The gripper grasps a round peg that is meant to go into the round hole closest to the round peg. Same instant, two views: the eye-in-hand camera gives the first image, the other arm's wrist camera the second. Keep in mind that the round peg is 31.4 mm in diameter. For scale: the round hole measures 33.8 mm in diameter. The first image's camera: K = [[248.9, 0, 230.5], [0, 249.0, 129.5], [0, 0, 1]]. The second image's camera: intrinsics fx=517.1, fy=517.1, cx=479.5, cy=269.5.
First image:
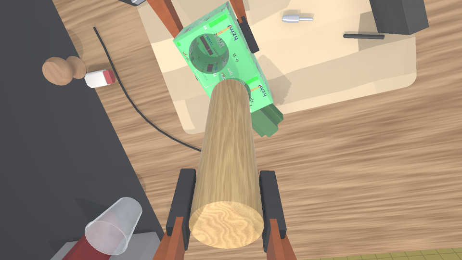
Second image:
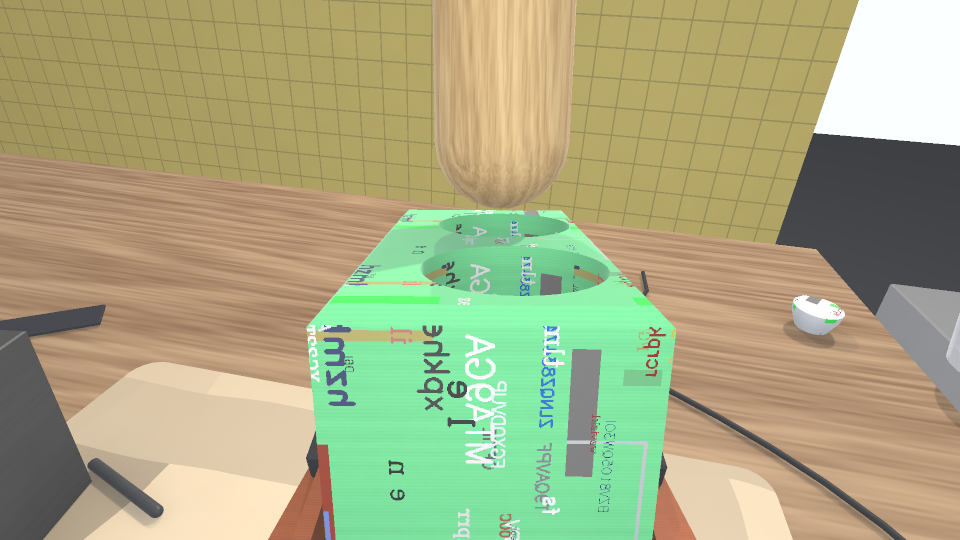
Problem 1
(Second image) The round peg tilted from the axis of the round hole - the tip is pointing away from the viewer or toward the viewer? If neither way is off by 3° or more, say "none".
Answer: none
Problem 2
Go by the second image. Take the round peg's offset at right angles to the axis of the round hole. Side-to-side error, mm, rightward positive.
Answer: -0.9 mm
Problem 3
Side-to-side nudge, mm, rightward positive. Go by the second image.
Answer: 0.9 mm
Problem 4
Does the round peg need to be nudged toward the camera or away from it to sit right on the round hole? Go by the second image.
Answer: Away from it
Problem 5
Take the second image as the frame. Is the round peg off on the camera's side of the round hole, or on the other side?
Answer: the camera's side
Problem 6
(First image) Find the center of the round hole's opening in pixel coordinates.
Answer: [232, 95]
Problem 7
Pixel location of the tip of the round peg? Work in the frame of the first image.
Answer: [229, 90]
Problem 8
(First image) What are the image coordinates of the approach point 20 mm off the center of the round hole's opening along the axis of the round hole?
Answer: [232, 105]
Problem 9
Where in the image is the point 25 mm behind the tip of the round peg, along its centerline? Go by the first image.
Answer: [229, 103]
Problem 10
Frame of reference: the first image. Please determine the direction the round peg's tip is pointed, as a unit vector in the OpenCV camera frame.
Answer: [0.01, -0.54, 0.84]
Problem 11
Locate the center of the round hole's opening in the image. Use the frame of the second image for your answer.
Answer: [503, 224]
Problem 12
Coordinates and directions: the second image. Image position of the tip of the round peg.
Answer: [500, 206]
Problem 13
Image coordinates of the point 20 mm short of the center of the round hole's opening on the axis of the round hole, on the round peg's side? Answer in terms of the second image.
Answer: [505, 145]
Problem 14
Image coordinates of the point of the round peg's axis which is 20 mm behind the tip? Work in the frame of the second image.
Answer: [501, 121]
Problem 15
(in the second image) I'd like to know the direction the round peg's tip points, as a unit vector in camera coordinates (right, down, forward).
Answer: [-0.01, 0.97, 0.26]
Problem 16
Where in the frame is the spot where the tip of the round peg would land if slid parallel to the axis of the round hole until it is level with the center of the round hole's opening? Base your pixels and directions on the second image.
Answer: [500, 229]
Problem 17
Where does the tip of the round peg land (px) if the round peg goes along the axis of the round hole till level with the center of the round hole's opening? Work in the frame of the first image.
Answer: [230, 87]
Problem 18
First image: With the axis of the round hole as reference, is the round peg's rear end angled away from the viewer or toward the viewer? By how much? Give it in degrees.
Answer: 0°
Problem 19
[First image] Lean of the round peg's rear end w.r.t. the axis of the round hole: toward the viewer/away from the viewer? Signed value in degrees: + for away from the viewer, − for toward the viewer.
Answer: 0
